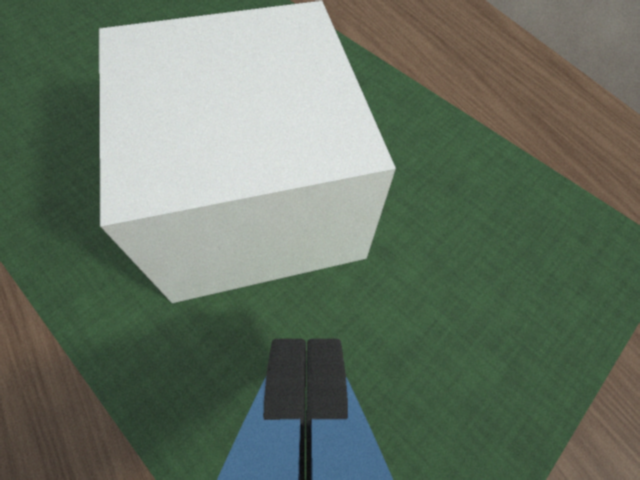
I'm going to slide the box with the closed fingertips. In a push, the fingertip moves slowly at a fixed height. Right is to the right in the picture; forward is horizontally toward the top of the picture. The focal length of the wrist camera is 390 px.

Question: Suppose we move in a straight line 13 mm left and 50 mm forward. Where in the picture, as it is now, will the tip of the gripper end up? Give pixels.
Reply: [272, 220]

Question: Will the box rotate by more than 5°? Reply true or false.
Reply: false

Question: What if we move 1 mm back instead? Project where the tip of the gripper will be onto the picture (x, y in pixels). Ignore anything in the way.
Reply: [306, 372]

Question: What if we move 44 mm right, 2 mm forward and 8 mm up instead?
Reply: [464, 356]

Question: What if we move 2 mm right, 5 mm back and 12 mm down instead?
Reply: [310, 389]

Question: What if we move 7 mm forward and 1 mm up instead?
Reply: [306, 343]

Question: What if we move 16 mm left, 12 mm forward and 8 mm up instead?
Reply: [251, 318]
